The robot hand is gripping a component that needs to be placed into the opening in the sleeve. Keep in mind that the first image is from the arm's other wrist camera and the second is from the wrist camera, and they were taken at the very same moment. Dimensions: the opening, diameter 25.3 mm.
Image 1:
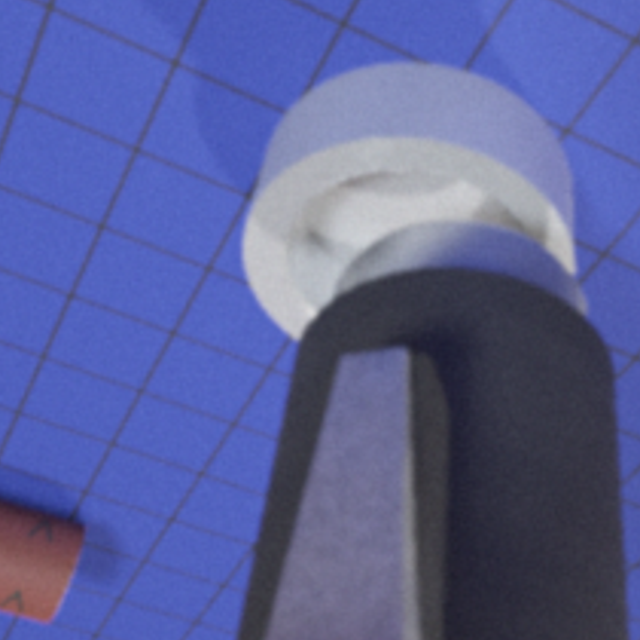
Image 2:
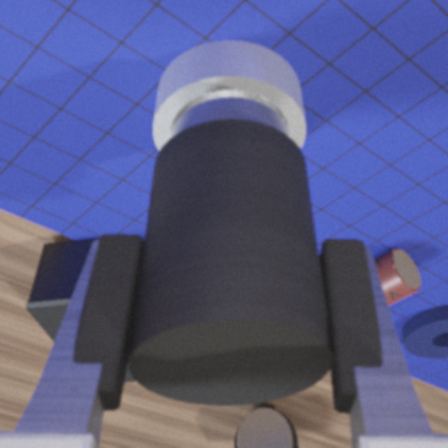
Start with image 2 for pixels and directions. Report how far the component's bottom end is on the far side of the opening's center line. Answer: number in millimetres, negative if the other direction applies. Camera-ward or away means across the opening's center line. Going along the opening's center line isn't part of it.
-5.7
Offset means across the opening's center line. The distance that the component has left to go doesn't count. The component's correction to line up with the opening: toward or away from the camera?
Away
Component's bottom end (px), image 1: [459, 309]
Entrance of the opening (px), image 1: [409, 268]
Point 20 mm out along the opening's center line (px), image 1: [390, 423]
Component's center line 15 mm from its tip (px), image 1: [450, 432]
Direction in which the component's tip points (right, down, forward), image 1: [0.03, -0.67, 0.74]
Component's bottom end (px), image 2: [230, 138]
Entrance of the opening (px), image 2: [230, 134]
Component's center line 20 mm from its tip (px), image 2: [230, 219]
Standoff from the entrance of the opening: 6.7 mm
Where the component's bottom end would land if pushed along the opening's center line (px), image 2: [230, 116]
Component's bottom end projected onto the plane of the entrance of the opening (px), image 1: [463, 262]
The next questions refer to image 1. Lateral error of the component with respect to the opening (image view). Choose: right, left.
Right
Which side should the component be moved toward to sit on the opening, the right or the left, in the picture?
left
